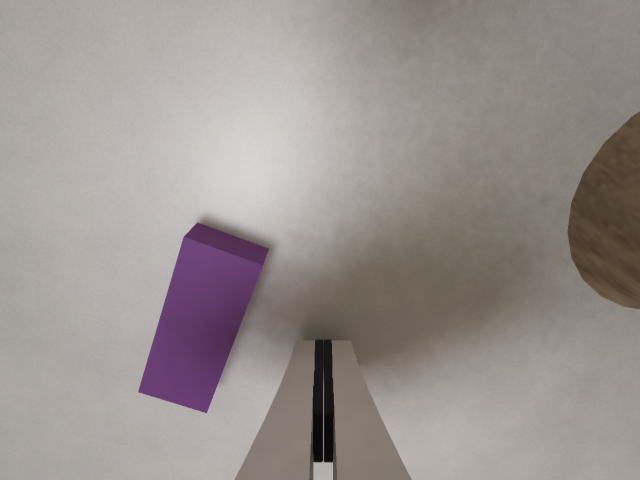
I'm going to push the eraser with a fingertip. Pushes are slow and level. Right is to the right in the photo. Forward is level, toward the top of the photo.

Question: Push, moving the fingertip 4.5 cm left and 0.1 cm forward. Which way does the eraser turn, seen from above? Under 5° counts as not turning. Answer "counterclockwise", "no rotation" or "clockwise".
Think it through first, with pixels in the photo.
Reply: The push goes from (323, 360) to (182, 356).
In the photo, it goes mostly left.
The center of mass is at (202, 321).
The push's line passes below the center of mass.
Pushing left, below the center of mass, turns it clockwise.
Answer: clockwise
